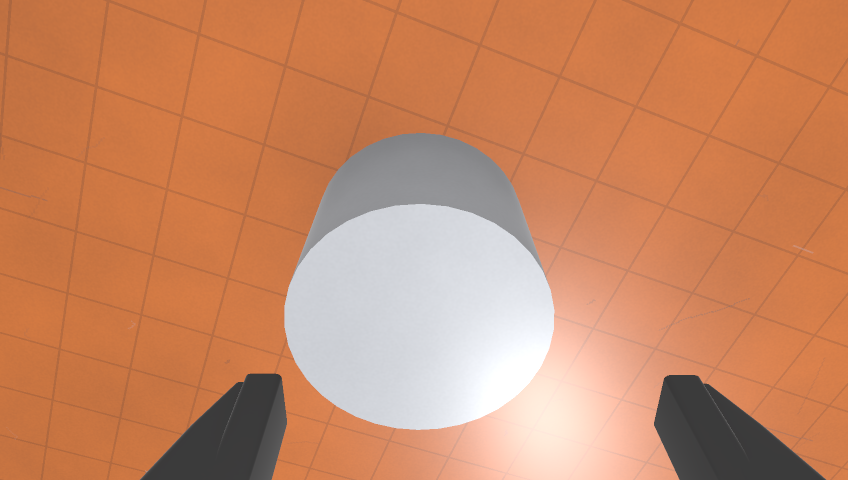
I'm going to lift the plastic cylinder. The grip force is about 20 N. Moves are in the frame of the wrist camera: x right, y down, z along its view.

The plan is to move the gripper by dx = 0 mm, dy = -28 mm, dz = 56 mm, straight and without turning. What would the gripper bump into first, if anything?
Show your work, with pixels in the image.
Path of the gripper's tip: [471, 399] to [456, 251]
Height above the table: 66 mm to 3 mm
After 19 mm, a finger hits the plastic cylinder at [301, 362].
Answer: The plastic cylinder
